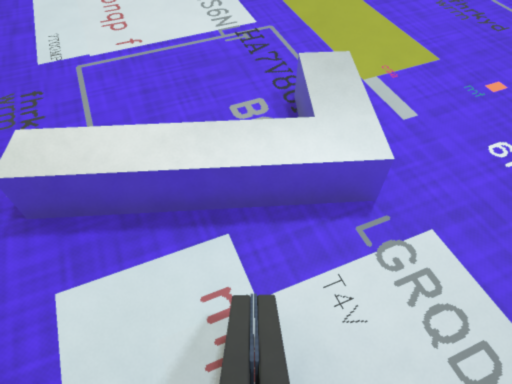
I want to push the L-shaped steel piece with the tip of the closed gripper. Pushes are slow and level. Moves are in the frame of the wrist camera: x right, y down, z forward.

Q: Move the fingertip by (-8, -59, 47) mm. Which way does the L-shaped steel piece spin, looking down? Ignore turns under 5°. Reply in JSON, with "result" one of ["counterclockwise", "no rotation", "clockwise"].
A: {"result": "no rotation"}

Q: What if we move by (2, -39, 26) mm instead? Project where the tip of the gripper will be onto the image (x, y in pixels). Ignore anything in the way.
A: (260, 197)

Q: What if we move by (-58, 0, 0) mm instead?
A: (62, 326)

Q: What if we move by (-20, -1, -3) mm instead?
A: (187, 326)

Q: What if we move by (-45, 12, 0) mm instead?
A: (106, 365)
